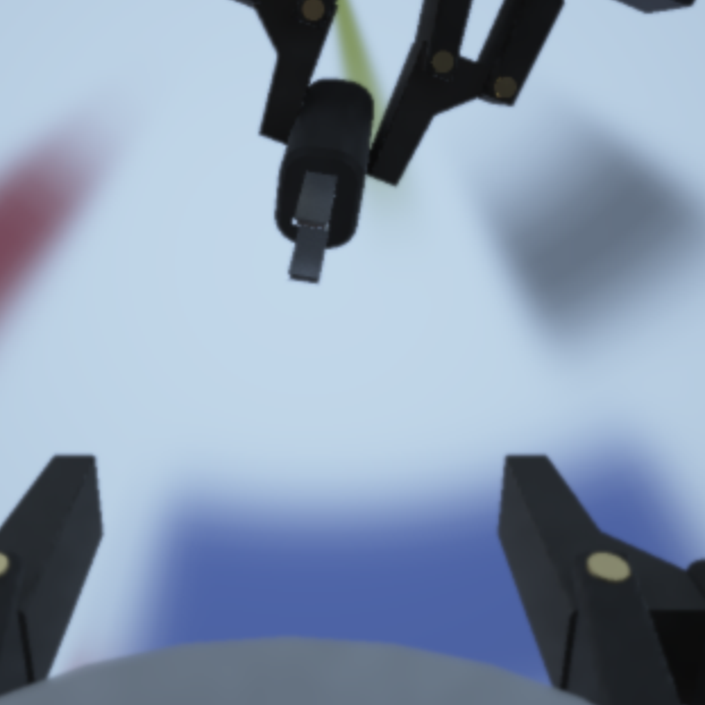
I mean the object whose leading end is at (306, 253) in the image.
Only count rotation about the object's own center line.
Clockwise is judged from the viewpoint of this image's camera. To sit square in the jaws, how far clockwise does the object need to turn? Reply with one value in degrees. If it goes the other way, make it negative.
14.2
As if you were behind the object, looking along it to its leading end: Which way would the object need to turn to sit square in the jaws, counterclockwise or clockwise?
Counterclockwise
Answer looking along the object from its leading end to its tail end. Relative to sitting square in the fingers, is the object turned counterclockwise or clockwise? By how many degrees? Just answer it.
14.2 degrees counterclockwise
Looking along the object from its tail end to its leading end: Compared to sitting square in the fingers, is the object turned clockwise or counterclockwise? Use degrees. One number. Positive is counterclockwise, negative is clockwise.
-14.2
